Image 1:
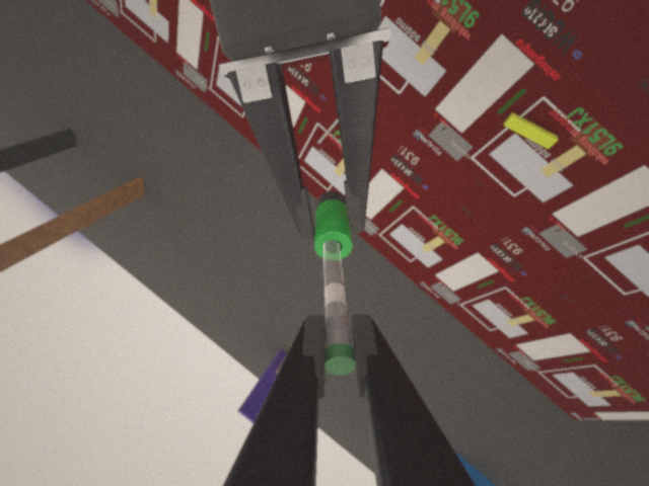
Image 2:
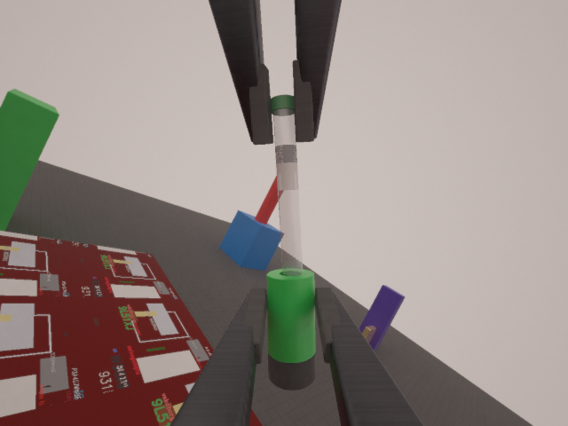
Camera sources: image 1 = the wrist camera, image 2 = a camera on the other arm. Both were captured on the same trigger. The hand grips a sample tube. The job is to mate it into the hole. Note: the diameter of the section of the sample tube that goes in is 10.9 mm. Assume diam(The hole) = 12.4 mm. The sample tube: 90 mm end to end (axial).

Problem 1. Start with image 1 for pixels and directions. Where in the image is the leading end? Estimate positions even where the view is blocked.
(331, 245)
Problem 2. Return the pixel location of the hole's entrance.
(333, 246)
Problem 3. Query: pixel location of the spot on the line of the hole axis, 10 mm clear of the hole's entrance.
(333, 256)
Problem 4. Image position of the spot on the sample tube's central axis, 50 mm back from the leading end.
(335, 297)
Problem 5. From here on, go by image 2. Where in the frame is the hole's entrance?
(290, 273)
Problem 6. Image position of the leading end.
(292, 272)
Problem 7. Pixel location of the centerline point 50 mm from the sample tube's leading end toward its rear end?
(287, 179)
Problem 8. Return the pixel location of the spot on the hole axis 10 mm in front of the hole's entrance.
(290, 255)
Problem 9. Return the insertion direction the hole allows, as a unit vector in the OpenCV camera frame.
[0.02, 1.00, -0.02]
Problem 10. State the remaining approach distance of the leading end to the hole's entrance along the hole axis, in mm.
0.7 mm
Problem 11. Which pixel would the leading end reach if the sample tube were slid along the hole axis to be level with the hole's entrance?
(292, 274)
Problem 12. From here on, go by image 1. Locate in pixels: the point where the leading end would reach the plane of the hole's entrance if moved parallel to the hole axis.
(331, 244)
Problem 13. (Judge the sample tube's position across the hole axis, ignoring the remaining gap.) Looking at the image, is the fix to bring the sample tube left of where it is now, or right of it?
The fix is to bring it right.
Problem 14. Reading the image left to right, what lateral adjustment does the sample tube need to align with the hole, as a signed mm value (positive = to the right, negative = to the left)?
+1.5 mm
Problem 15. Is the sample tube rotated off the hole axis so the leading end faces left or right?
Left
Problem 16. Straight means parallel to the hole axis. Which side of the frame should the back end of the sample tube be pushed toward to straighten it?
Left
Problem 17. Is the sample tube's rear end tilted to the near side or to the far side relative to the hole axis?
Near side
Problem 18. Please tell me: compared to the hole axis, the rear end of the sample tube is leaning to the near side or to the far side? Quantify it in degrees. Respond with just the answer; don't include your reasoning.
Near side, 6.5°
